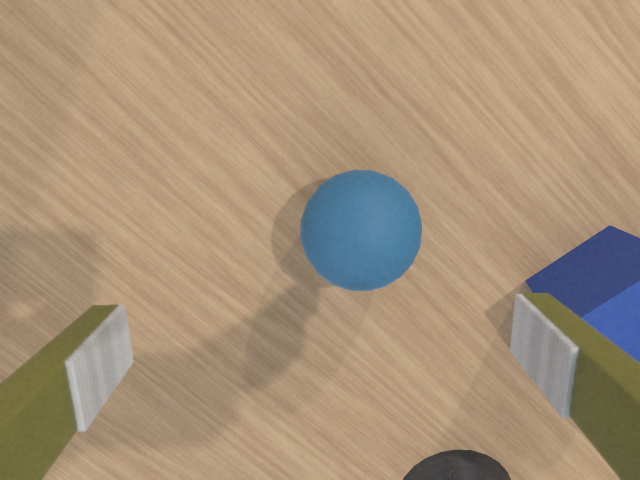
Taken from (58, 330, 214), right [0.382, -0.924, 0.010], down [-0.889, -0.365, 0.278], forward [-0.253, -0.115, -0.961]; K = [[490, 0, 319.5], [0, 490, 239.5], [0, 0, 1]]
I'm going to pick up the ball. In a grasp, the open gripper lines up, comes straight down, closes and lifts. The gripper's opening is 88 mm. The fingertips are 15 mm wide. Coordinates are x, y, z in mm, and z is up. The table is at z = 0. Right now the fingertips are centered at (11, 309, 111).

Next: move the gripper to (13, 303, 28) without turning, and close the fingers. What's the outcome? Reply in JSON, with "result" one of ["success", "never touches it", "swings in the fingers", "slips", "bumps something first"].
{"result": "success"}

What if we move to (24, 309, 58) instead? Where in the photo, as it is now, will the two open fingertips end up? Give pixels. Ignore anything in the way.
(200, 225) and (469, 217)

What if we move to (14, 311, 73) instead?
(173, 263) and (463, 256)

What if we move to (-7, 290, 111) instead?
(184, 422) and (544, 412)

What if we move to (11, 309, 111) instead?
(130, 333) and (512, 323)

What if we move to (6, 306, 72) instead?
(182, 294) and (465, 286)
